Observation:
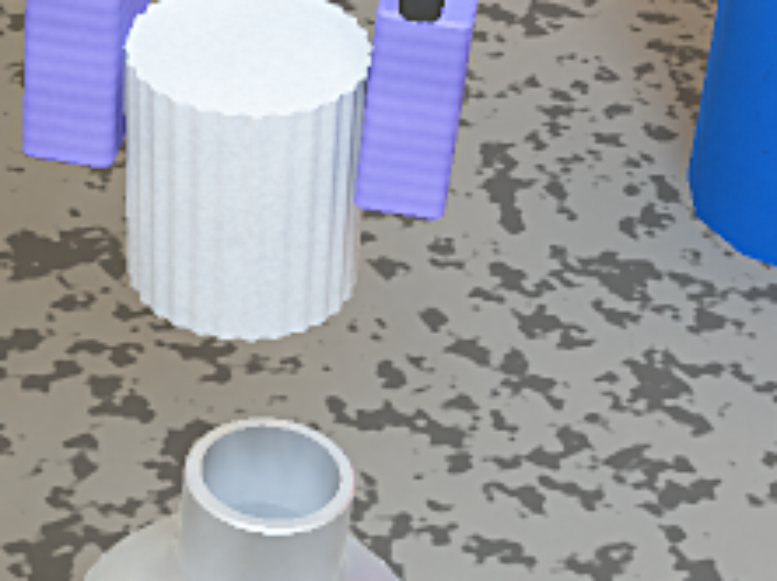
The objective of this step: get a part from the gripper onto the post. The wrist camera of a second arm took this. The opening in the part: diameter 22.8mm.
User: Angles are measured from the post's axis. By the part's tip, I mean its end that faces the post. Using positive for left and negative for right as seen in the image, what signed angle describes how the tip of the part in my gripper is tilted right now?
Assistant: -4°

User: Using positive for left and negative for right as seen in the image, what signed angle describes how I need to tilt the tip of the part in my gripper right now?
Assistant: 4°

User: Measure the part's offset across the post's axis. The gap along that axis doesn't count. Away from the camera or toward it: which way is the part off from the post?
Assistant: away

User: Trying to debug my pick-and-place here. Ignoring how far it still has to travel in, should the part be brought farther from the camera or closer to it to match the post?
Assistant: Closer

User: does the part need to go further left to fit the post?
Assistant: no

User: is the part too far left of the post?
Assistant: yes
